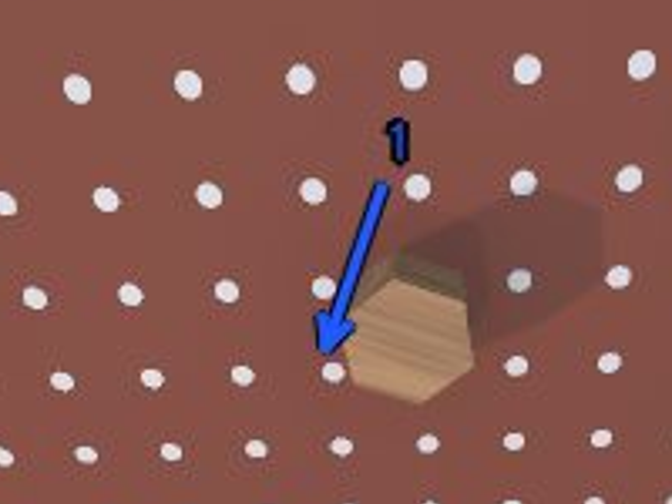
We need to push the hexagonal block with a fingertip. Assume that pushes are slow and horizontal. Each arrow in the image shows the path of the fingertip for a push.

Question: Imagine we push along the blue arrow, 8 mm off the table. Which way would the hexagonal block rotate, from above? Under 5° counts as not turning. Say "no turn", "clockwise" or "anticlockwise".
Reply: anticlockwise
